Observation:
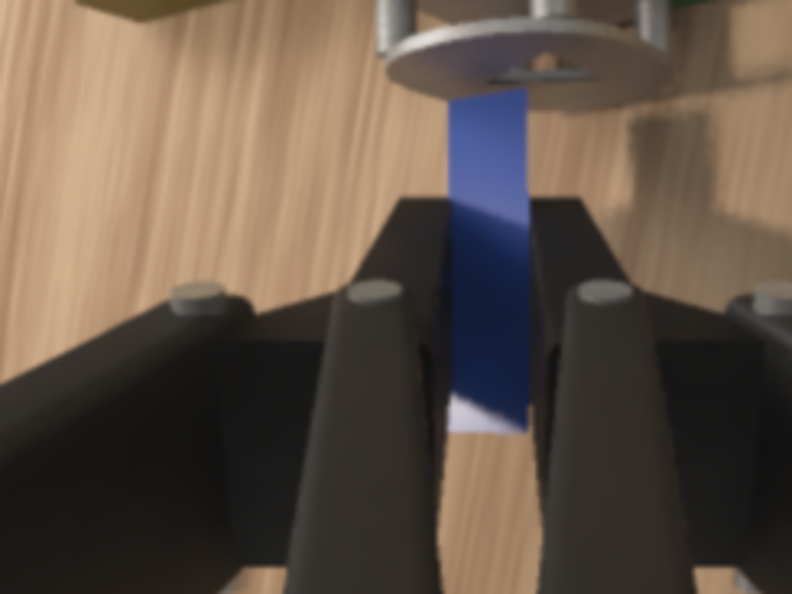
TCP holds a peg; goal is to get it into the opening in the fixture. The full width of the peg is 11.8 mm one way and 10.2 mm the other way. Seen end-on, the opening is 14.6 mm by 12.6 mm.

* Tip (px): [500, 100]
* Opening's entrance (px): [544, 73]
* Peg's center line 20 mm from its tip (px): [500, 250]
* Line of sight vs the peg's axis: 74°
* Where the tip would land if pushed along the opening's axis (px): [499, 87]
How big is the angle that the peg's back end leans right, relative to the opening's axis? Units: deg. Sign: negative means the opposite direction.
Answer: -1
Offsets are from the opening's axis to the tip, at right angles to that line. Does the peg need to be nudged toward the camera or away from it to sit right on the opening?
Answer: Toward it
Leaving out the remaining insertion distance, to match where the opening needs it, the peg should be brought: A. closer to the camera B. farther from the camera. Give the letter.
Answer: A
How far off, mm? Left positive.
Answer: 6 mm
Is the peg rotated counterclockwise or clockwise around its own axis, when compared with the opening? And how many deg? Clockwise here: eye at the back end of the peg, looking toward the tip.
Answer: 32° clockwise
